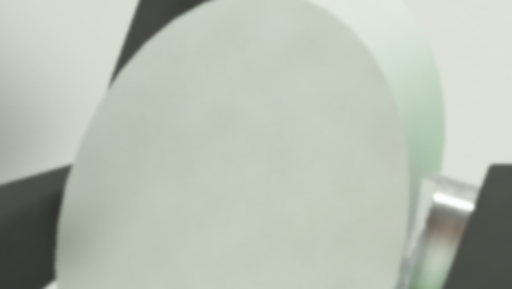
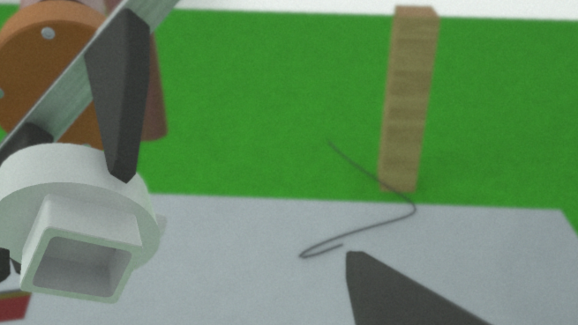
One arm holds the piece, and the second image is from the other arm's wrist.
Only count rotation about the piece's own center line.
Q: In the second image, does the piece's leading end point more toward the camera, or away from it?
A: Toward
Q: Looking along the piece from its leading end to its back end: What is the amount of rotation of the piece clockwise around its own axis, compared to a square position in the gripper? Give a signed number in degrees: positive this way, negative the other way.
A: -17
